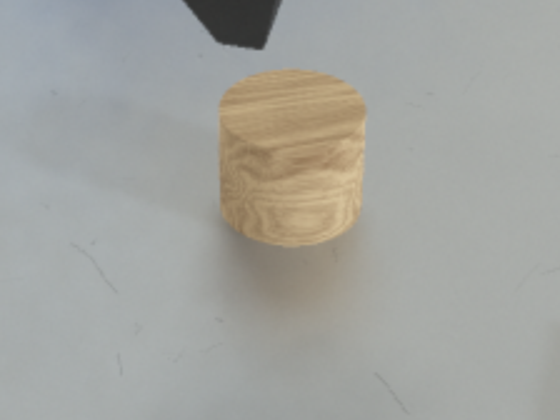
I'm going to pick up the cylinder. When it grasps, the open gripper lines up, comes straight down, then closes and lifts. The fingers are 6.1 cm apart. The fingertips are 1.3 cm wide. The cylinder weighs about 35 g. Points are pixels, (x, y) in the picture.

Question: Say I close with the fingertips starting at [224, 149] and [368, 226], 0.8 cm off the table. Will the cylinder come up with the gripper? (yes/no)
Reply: yes
